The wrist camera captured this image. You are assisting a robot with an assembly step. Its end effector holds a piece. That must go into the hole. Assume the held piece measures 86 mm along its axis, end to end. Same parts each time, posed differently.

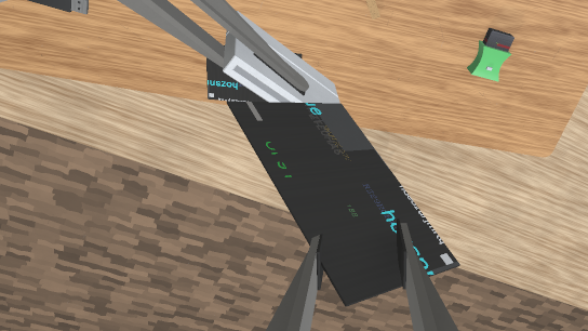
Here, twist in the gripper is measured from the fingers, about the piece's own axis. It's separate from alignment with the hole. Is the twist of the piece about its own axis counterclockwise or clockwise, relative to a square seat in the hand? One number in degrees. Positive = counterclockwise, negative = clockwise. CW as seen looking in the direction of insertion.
-33
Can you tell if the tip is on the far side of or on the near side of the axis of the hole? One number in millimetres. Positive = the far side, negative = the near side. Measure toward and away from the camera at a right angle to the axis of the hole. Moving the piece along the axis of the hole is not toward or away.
-8.4
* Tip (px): (289, 102)
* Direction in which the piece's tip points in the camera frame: [-0.51, -0.74, 0.44]

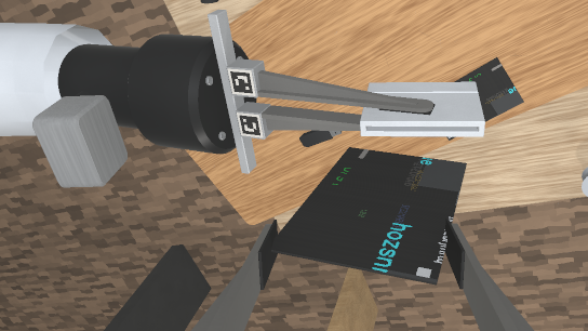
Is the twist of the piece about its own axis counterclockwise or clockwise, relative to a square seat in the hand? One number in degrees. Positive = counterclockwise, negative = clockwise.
-2
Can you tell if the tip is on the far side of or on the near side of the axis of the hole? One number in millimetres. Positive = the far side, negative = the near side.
-1.3
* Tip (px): (406, 155)
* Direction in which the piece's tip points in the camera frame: [0.29, -0.44, 0.85]

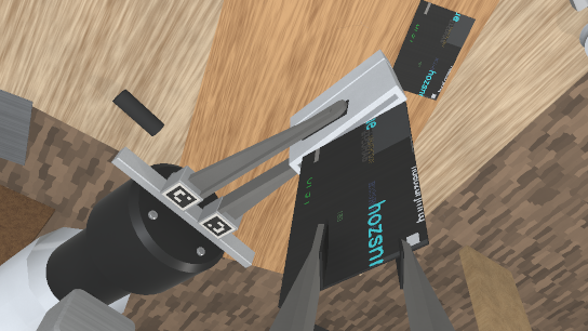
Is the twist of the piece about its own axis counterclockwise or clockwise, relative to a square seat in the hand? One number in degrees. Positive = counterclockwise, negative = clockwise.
+32
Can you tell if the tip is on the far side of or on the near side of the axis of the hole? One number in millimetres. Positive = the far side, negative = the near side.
-2.7
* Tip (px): (352, 130)
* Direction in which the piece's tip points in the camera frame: [0.00, -0.61, 0.79]
